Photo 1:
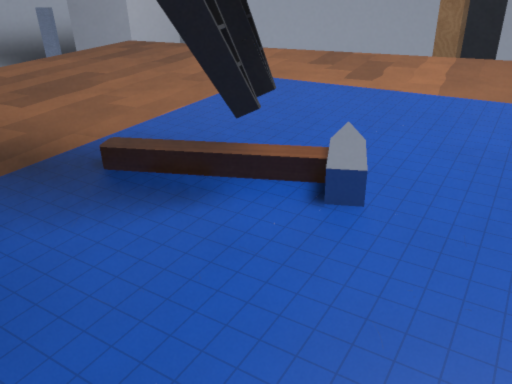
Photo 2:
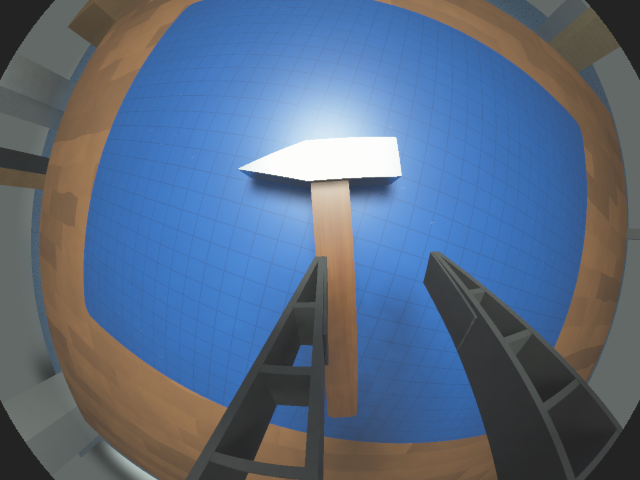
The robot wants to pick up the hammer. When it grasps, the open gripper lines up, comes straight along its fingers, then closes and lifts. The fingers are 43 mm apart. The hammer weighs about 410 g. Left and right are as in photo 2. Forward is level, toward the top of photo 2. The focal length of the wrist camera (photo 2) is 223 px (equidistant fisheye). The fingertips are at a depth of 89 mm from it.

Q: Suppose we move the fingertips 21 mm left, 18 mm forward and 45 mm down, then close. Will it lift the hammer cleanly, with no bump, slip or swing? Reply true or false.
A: true

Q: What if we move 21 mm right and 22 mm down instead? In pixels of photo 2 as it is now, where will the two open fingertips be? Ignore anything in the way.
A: (369, 264) and (444, 260)

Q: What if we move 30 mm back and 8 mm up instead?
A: (326, 346) and (426, 337)
